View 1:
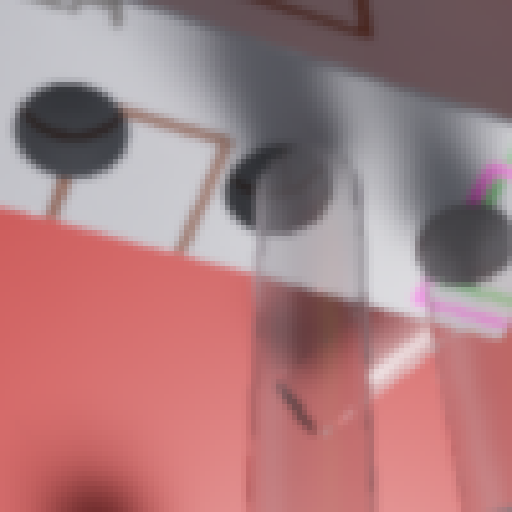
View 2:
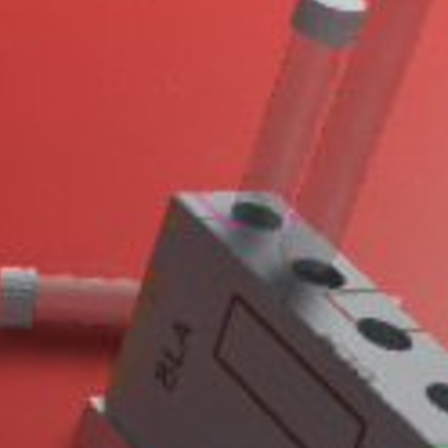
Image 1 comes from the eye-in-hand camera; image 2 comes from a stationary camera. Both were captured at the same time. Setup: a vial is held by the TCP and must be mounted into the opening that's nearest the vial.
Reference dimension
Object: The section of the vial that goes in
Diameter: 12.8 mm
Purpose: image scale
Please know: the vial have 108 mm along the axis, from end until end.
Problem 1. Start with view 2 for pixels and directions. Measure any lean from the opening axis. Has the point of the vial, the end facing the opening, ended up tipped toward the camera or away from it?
Away from it
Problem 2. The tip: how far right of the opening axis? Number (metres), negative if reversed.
-0.004
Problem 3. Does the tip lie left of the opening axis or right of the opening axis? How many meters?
Left, 0.004 m
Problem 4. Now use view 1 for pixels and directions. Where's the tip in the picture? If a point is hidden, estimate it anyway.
(310, 190)
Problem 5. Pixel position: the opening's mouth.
(278, 191)
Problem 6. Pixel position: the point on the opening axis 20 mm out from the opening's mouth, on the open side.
(290, 303)
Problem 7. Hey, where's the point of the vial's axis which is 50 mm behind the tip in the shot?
(310, 450)
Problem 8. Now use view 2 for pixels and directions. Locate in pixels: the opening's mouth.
(318, 272)
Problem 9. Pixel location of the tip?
(304, 257)
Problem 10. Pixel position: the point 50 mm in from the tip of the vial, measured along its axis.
(369, 85)
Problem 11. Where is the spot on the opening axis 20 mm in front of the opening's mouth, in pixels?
(345, 199)
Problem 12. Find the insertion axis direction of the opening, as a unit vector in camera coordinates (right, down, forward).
[-0.25, 0.90, 0.35]
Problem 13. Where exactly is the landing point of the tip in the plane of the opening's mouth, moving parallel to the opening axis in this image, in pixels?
(301, 267)
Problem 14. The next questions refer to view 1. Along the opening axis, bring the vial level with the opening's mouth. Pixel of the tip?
(308, 176)
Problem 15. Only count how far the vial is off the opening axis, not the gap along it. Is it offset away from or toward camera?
Toward
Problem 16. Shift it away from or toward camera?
Away
